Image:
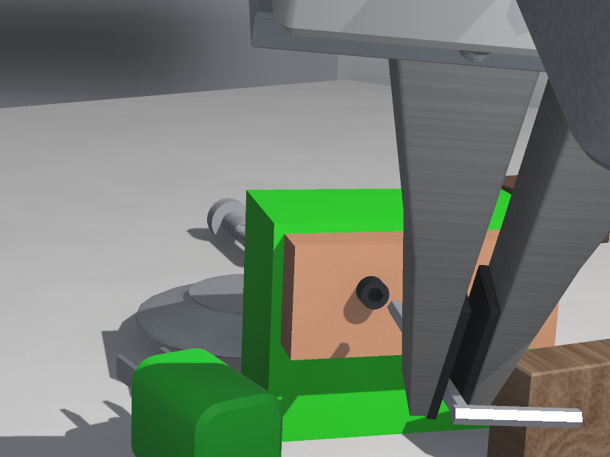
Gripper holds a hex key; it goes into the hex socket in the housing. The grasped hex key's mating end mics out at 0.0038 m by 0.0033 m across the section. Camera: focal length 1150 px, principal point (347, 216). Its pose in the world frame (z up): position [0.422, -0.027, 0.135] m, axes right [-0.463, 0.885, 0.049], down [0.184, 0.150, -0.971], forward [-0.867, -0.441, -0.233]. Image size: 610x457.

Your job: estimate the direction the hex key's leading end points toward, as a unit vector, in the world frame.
[-0.80, -0.60, -0.01]
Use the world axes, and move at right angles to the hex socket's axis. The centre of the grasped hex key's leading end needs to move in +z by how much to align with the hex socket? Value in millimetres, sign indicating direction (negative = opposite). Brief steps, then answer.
Move right ≈ -2.6 mm, along [-0.68, 0.73, 0.05]
Move down in the image ≈ -0.7 mm, along [-0.03, 0.04, -1.00]
z: -2.6 × 0.05 + -0.7 × -1.0 = 0.6 mm
Answer: 0.6
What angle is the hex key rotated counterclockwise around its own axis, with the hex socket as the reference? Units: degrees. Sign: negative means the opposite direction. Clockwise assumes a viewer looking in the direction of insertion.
-3
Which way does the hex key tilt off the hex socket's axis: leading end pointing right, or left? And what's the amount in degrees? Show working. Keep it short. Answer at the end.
Leading end at (394, 307)
50 mm back along its center line: (441, 380)
If it were straight, that would be at (466, 381)
The difference has a component of 24.4 px left
At about 4.55 px/mm, that's 24.4 / 4.55 = 5.4 mm
Its back end leans asin(5.4 / 50) = 6° that way, so its leading end points right
Answer: 6 degrees right
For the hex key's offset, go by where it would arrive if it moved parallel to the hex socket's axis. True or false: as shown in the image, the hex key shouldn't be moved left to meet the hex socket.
False
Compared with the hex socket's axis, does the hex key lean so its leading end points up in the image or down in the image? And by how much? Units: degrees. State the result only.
1 degree down
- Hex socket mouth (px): (375, 295)
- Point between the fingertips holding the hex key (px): (439, 396)
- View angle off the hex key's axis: 21 degrees
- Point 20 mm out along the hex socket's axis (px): (399, 320)
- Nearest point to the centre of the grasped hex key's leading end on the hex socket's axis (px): (384, 305)
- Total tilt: 6 degrees
